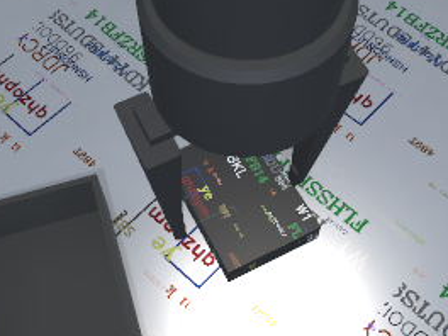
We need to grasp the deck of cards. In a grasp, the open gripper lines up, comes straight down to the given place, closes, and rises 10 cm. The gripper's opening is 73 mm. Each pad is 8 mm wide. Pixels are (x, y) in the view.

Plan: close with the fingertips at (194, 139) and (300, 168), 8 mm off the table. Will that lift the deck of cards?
No.
